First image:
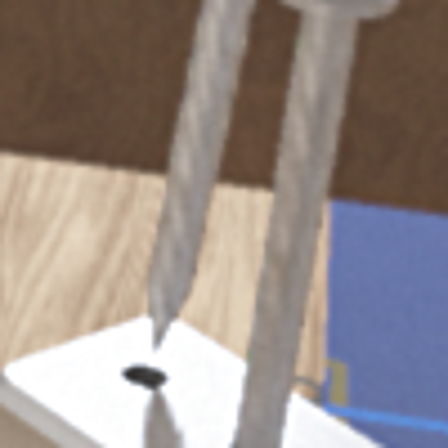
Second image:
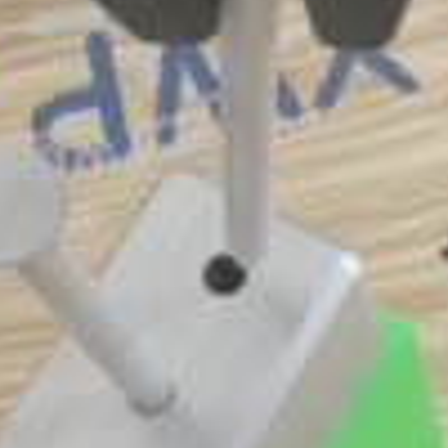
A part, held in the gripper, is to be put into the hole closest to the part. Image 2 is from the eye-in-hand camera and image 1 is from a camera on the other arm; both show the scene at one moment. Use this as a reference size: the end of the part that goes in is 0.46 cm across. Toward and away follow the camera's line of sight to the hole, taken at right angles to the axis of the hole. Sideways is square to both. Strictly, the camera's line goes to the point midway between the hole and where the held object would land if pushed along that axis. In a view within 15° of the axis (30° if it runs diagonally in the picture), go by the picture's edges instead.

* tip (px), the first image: (155, 352)
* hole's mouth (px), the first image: (144, 375)
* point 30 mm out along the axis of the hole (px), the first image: (184, 88)
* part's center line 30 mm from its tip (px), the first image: (218, 51)
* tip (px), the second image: (248, 269)
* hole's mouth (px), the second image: (225, 274)
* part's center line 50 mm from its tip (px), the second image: (247, 13)
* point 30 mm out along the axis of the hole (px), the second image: (152, 137)
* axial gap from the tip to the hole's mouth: 1.3 mm
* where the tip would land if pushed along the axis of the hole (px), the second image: (250, 273)
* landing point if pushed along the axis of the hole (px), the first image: (153, 363)

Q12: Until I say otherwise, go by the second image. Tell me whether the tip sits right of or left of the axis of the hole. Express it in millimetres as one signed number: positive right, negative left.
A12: 2.4

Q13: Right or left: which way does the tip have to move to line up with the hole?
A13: left

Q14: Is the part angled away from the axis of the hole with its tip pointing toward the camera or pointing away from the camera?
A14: away

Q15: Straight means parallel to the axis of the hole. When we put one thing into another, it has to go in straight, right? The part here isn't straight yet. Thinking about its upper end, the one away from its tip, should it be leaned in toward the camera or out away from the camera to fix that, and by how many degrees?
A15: Out away from the camera, 6 degrees.

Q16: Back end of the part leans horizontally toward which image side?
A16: Right

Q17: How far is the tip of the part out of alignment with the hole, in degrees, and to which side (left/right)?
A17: 10 degrees, left

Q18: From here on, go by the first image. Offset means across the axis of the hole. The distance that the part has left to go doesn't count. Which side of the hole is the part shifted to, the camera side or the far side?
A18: The far side, 2.6 mm.

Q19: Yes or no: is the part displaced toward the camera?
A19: No
